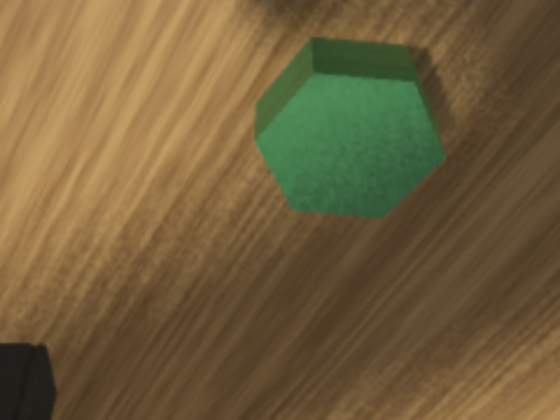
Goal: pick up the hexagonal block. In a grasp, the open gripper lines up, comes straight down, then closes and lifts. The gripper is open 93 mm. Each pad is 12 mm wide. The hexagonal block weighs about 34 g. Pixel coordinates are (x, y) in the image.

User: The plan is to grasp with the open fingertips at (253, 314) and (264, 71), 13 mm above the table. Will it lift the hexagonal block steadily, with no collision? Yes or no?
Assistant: No
